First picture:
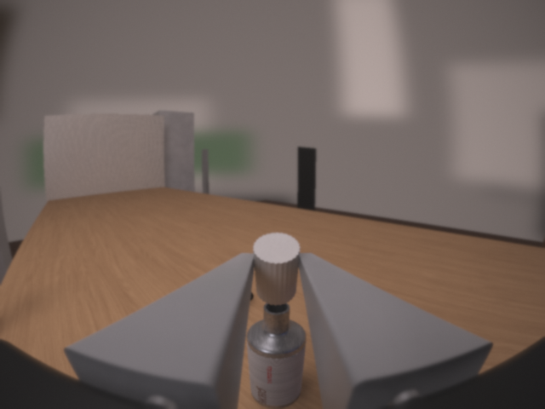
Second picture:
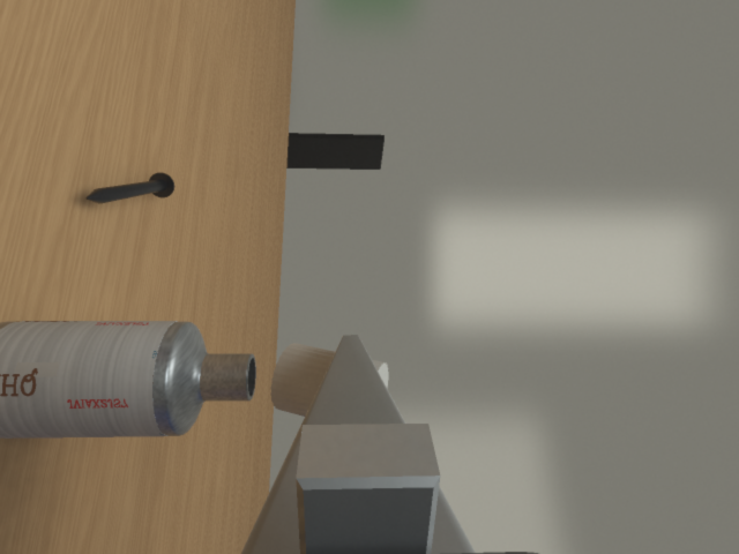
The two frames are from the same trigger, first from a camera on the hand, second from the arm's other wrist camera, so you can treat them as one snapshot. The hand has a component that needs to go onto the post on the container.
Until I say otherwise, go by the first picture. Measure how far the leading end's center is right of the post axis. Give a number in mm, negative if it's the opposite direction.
-0.3
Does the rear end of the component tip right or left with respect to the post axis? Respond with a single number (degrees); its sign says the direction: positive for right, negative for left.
0
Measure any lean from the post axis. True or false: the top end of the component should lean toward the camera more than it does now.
False
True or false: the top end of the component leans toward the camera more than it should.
True
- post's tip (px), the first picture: (276, 306)
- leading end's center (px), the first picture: (276, 289)
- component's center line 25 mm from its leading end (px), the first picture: (276, 254)
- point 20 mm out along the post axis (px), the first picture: (276, 274)
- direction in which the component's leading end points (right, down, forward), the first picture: [0.01, 0.85, 0.52]
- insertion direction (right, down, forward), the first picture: [0.00, 0.99, 0.17]
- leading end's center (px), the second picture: (287, 375)
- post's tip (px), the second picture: (251, 376)
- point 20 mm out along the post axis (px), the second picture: (316, 376)
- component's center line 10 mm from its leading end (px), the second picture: (317, 382)
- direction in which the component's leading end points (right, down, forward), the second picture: [-0.94, -0.15, 0.29]
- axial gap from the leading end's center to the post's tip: 11.1 mm
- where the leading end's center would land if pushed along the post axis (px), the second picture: (251, 376)
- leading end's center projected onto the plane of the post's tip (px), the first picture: (276, 306)
